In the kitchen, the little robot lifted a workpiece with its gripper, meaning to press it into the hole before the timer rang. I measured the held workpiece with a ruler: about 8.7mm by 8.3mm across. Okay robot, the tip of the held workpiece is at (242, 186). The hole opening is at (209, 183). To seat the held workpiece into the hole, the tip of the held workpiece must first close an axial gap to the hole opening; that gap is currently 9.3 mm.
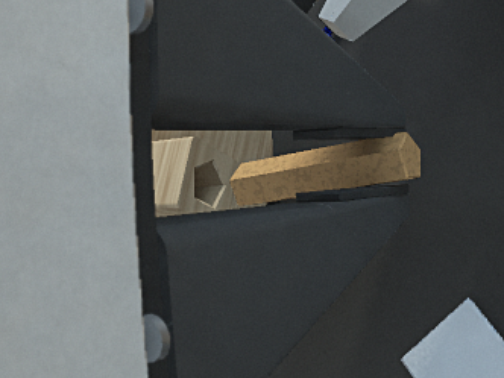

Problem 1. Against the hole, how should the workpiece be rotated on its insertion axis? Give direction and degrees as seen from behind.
Clockwise 24°

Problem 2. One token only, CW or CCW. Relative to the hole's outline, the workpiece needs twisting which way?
CW

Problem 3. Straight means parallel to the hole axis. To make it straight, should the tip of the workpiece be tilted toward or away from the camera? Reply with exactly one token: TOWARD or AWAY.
AWAY

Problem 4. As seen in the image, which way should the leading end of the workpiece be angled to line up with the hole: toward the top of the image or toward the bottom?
top

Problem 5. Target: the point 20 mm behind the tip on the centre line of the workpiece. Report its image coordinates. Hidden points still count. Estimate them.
(327, 171)

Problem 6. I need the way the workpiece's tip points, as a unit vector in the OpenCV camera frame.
[-0.87, 0.16, 0.46]

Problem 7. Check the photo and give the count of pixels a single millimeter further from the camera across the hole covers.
3.3

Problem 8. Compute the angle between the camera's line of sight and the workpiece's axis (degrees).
53

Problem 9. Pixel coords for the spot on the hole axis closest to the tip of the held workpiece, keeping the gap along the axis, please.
(243, 181)

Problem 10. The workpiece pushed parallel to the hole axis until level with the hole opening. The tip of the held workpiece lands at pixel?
(208, 189)

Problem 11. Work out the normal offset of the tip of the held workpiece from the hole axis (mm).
1.1
